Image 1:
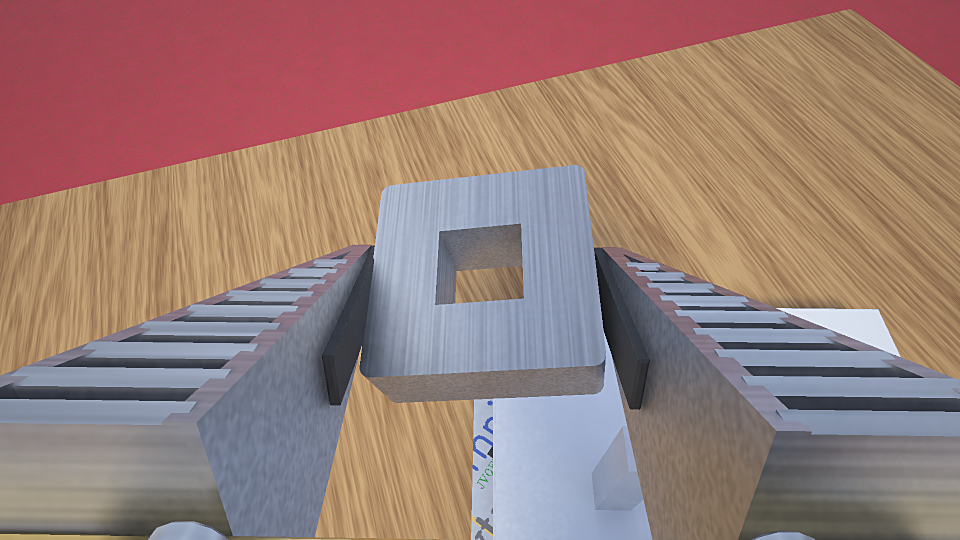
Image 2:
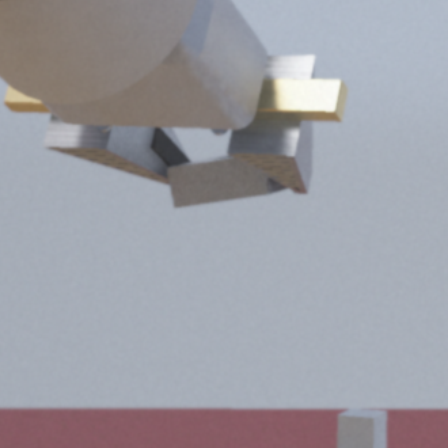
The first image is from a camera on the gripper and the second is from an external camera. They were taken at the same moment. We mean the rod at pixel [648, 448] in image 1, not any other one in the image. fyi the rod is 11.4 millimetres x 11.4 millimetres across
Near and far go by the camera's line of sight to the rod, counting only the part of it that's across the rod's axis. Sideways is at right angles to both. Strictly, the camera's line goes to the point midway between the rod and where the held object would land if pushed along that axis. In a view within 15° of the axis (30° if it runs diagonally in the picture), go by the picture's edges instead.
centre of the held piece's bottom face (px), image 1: (492, 301)
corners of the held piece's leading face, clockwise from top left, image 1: (404, 228), (584, 210), (605, 394), (387, 403)
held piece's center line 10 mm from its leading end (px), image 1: (481, 270)
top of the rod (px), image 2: (362, 412)
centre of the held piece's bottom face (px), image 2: (243, 194)
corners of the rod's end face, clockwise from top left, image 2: (337, 415), (351, 408), (386, 410), (373, 417)
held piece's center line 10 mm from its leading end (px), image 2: (237, 162)
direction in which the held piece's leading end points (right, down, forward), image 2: [0.16, 0.97, 0.18]
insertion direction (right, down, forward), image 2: [-0.03, 0.99, 0.14]
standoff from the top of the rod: 63.7 mm
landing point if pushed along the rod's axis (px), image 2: (243, 401)
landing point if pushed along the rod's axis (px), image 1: (488, 429)
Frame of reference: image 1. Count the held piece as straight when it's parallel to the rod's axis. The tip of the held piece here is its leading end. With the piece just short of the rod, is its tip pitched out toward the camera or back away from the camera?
Back away from the camera
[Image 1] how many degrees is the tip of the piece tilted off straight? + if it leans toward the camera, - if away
-8.5°
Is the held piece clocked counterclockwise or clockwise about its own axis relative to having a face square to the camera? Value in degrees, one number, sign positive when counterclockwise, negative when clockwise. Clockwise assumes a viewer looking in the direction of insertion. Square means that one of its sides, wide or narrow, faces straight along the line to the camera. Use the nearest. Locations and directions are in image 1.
-16.9
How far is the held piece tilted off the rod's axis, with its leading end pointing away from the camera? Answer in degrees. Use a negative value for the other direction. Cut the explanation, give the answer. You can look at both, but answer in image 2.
0.5
